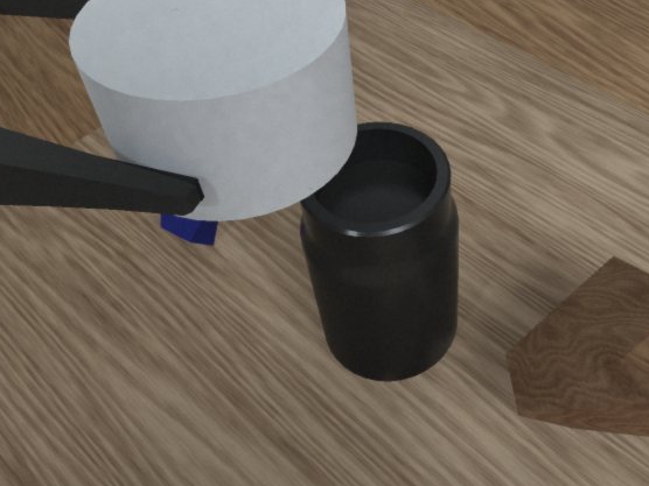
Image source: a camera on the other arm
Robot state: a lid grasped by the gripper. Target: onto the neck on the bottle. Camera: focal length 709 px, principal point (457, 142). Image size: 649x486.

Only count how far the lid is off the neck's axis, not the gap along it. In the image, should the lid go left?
No
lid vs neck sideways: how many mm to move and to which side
28 mm, right
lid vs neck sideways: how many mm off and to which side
28 mm, left
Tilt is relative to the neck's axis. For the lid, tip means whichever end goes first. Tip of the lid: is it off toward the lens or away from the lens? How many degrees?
Toward the lens, 1.8°
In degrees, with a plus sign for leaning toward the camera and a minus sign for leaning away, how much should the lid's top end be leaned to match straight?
+1.8°
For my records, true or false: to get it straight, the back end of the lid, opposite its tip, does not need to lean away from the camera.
True
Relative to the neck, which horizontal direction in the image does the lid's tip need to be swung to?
Right
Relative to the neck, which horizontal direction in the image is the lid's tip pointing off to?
Left
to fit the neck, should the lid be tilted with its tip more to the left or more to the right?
right
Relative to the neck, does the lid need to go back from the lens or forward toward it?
Back from the lens, 21 mm.
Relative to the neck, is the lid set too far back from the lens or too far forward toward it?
Too far forward toward the lens, 21 mm.
